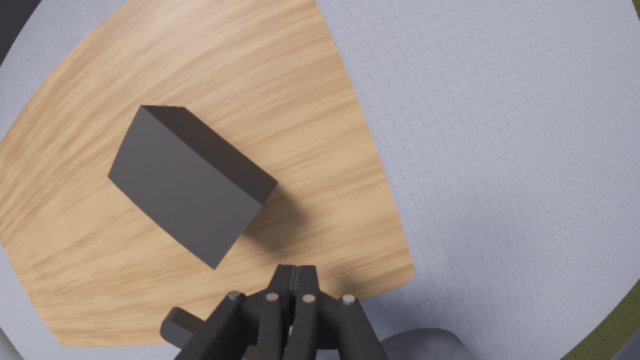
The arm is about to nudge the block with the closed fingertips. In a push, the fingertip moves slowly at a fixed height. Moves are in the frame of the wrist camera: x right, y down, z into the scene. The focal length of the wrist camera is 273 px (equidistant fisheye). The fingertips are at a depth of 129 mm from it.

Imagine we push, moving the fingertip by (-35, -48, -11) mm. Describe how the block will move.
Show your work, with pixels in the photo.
The push goes from (297, 283) to (218, 186).
In the photo, it goes mostly up.
The center of mass is at (194, 179). Projected to the push's height, it's at (180, 186).
The push's line passes right of the center of mass.
Pushing up, right of the center of mass, turns it counterclockwise.
Answer: It slides, and turns counterclockwise by about 25° (seen from above).

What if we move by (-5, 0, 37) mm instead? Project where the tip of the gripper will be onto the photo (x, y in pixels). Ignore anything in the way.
(294, 262)

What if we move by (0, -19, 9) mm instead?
(298, 243)

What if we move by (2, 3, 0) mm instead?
(302, 289)
